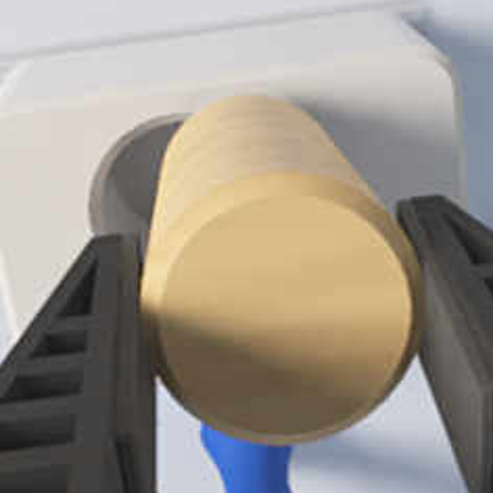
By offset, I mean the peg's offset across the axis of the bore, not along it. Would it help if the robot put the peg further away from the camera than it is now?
Yes
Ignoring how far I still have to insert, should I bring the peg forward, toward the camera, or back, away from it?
I should bring it back.
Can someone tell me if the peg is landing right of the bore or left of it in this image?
It's landing right of it.
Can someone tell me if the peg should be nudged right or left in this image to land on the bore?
It should be nudged left.
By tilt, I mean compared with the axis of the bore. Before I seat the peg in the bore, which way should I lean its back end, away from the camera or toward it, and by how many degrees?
Away from the camera, by 6.9 degrees.
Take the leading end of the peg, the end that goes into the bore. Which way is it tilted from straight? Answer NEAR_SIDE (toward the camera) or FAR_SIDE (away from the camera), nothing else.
FAR_SIDE
